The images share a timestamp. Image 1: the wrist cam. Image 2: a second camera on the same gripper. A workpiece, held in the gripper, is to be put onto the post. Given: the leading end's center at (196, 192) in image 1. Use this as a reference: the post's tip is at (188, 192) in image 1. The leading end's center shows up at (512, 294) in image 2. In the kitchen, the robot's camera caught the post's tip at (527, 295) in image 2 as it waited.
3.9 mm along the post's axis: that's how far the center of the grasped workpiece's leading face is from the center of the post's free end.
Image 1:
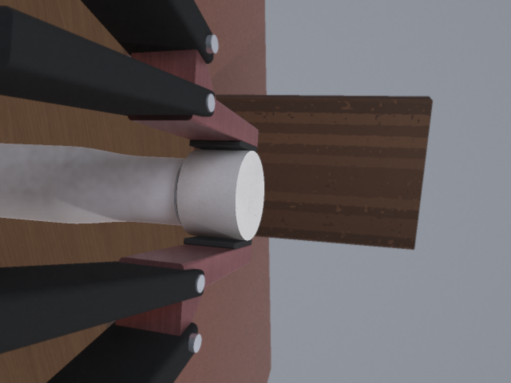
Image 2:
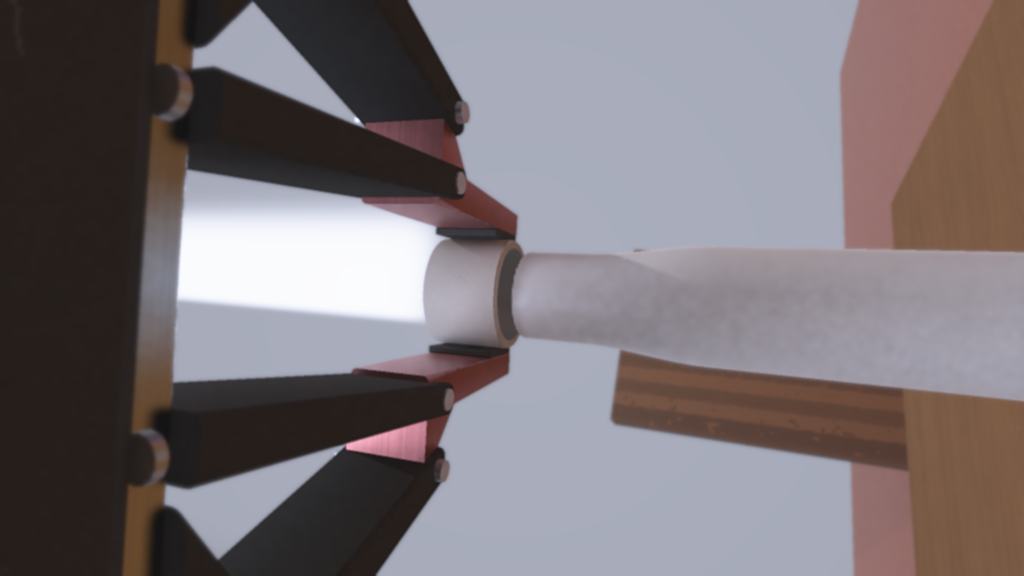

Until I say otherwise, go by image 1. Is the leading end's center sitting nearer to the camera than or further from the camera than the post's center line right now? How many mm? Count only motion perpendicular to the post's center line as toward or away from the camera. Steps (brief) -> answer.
Image 1: leading end at (196, 192), post at (188, 192)
Image 2: leading end at (512, 294), post at (527, 295)
Let g be the gap along the axis, d the offset away from image 1's camera, and s the offset downward in image 1
s ≈ -0.1 mm
In image 1 it looks 2.8 mm out along the axis: 0.93 g + 0.37 d = 2.8
In image 2 it looks 4.4 mm out along the axis: 0.93 g - 0.37 d = 4.4
Solving: g = 3.9 mm, d = -2.2 mm
Answer: nearer, 2.2 mm

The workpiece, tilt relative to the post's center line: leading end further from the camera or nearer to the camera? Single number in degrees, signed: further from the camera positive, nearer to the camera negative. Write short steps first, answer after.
Leading end at (196, 192)
20 mm back along its center line: (247, 195)
If it were straight, that would be at (249, 195)
The difference has a component of 1.2 px nearer to the camera
At about 0.66 px/mm, that's 1.2 / 0.66 = 1.8 mm
Its back end leans asin(1.8 / 20) = 5° that way, so its leading end points further from the camera
Answer: 5

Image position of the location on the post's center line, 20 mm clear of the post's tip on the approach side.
(240, 195)

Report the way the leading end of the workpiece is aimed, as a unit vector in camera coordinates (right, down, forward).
[-0.95, -0.05, 0.31]

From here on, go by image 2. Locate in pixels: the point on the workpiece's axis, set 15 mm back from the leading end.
(465, 291)

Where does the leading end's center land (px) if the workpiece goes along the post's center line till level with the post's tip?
(525, 295)

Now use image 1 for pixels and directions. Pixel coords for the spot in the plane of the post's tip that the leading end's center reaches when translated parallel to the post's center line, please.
(186, 191)

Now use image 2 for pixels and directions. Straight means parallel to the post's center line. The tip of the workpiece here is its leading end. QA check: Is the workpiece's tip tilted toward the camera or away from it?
The tip is tilted 5° away from the camera.

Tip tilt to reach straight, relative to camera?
5° toward the camera.
